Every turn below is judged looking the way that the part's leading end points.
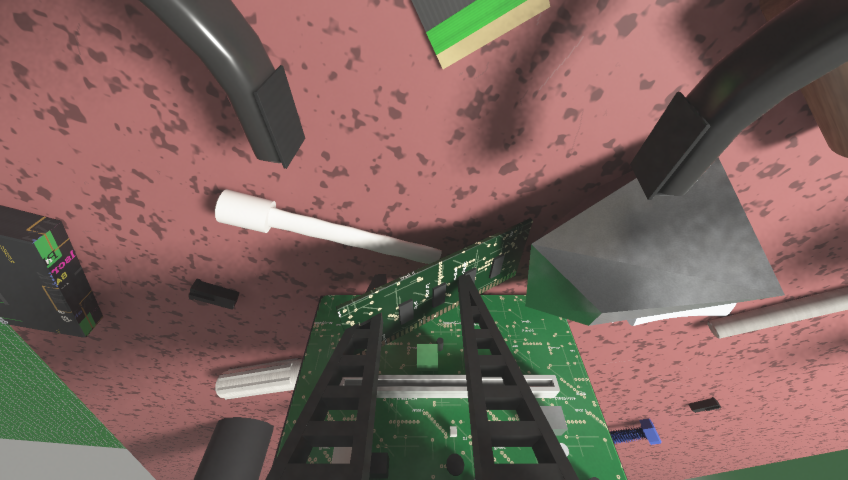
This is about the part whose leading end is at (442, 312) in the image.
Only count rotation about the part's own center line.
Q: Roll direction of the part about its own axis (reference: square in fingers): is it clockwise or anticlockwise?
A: anticlockwise
